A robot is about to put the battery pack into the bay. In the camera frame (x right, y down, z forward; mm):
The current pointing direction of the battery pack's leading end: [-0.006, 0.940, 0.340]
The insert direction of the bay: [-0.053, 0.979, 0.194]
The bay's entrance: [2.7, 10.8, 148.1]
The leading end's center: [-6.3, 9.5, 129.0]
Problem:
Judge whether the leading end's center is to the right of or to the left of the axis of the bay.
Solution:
left

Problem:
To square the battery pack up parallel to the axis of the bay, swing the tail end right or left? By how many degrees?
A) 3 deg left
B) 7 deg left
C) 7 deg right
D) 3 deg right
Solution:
D

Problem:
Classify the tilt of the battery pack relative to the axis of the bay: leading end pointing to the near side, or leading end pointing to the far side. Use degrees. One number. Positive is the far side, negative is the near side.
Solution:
9

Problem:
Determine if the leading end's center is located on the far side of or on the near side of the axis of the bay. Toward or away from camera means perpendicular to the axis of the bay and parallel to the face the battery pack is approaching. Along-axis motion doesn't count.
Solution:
near side
